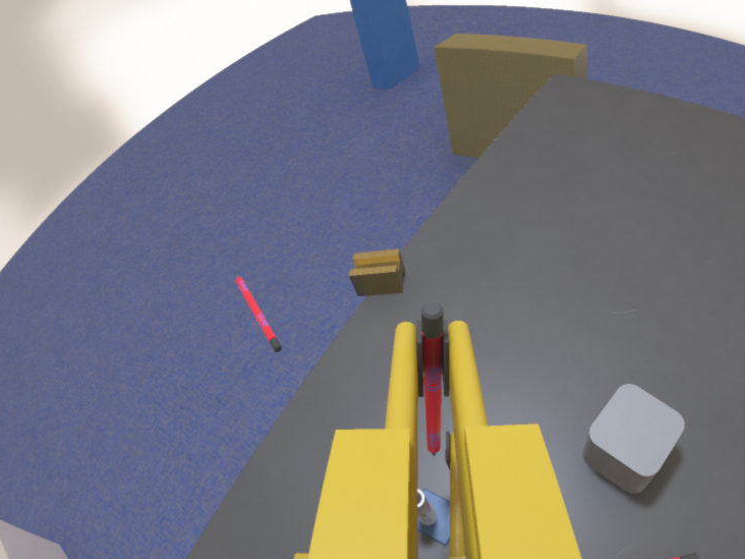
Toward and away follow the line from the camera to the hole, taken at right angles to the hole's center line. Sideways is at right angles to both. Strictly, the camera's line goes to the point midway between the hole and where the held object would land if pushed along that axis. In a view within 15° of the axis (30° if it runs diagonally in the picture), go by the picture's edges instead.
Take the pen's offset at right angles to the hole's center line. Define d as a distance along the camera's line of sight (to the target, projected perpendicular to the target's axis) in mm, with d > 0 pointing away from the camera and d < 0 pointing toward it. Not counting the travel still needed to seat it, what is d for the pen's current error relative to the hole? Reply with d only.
17
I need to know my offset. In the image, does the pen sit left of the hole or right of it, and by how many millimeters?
Right of it, 22 mm
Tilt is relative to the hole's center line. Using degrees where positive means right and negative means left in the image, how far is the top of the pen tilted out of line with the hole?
8°
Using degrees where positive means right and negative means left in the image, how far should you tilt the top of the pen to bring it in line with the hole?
-8°
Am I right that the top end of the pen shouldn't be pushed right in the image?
Yes
